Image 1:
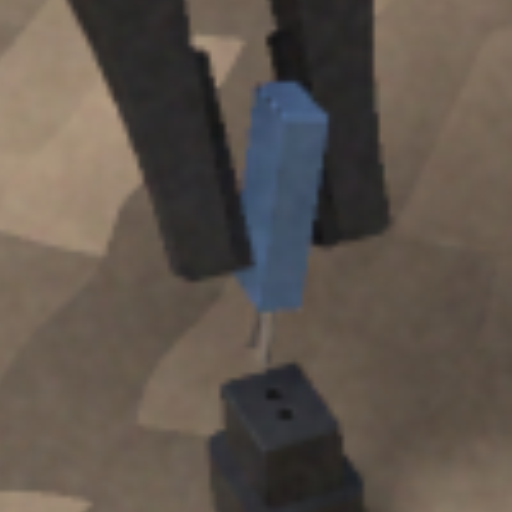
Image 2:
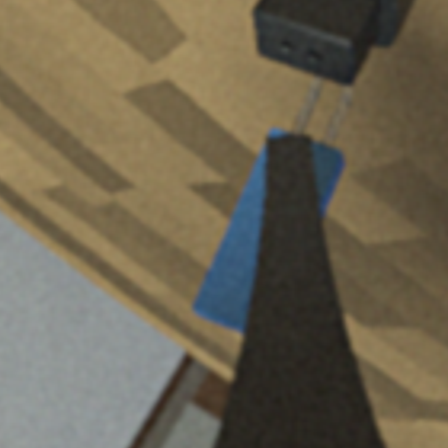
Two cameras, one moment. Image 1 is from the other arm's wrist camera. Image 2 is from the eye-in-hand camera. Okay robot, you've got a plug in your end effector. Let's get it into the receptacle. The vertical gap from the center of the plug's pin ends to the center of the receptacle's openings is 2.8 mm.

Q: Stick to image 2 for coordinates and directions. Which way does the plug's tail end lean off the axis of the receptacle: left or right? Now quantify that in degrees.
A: right, 6.4°
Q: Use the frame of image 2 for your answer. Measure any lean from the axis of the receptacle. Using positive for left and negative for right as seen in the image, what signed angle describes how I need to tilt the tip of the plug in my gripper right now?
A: -6.4°
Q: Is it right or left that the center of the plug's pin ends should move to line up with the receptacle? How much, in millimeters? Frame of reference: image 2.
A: left, 4.9 mm
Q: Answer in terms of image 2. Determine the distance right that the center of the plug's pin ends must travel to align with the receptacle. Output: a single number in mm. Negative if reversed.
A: -4.9
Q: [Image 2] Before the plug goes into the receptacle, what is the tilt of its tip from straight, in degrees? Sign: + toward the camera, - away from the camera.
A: +11.0°
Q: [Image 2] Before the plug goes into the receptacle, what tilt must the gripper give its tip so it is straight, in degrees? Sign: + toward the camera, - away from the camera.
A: -11.0°
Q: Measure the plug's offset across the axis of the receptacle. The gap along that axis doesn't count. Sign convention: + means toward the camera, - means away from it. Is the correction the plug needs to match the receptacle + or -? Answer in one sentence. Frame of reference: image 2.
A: The correction is -.
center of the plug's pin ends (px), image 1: (256, 353)
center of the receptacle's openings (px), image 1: (279, 403)
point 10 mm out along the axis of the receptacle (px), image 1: (273, 324)
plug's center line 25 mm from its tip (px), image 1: (287, 130)
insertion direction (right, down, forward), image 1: [0.03, 0.76, 0.65]
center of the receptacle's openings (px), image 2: (301, 51)
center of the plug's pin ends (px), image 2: (333, 84)
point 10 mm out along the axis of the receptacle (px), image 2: (260, 121)
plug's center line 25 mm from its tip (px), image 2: (243, 299)
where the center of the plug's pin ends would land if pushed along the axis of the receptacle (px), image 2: (344, 65)
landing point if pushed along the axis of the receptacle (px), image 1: (258, 375)
